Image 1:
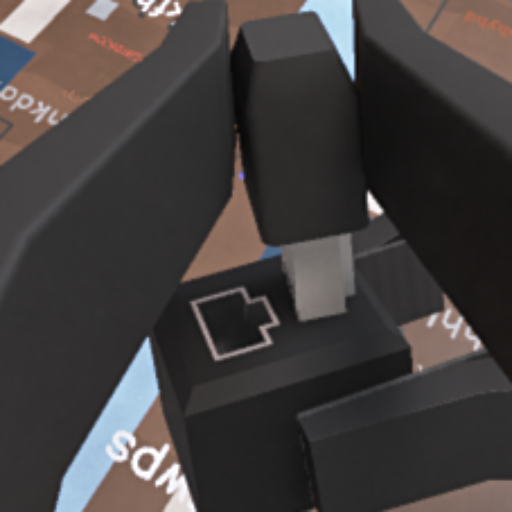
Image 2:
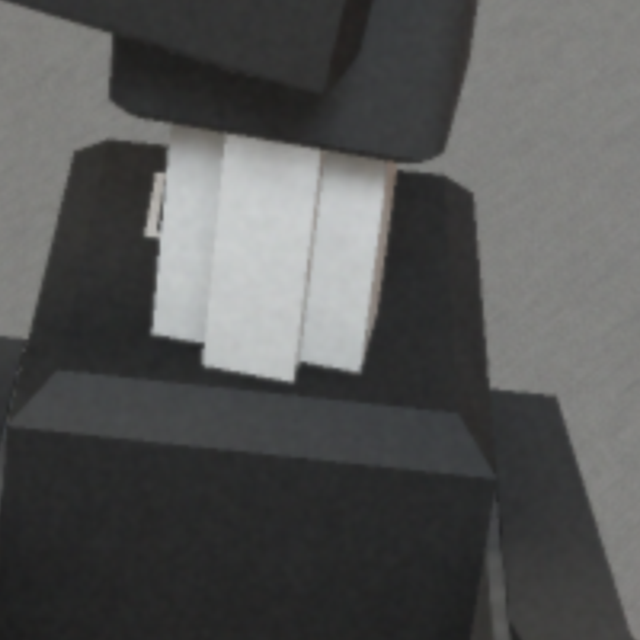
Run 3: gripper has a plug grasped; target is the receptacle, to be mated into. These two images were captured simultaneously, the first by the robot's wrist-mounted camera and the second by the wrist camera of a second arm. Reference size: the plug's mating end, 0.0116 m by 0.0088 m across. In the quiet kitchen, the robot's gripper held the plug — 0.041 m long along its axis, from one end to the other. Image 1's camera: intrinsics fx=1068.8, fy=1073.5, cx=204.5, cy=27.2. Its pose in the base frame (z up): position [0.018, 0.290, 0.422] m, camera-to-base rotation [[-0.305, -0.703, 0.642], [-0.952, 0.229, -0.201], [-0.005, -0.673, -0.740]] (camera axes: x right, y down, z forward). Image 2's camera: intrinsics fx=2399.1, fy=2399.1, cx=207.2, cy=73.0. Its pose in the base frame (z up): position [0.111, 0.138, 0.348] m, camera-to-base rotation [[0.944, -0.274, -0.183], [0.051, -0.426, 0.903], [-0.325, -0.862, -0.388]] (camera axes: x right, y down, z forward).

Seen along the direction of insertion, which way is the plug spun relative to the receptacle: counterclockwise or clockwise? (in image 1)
It's spun clockwise.
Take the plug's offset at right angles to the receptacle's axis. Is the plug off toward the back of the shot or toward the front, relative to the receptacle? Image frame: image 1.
Toward the back
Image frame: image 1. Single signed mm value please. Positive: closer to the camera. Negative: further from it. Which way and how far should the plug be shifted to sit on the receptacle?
4.1
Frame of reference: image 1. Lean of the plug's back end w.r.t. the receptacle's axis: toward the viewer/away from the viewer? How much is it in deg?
0 degrees
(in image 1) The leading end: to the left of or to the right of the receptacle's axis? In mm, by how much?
right, 12.4 mm
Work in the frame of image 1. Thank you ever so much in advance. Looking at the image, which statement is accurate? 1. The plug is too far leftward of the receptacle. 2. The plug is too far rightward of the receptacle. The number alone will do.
2
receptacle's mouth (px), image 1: (230, 322)
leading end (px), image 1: (313, 292)
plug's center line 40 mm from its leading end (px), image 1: (287, 42)
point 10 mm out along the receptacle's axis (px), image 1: (221, 264)
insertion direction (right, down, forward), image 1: [0.13, 0.90, 0.42]
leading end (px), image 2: (266, 326)
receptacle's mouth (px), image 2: (257, 215)
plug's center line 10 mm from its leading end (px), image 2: (283, 168)
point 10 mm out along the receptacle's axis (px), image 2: (274, 67)
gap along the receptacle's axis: 0.1 mm
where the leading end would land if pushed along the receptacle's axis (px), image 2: (265, 328)
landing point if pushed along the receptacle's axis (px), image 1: (314, 292)
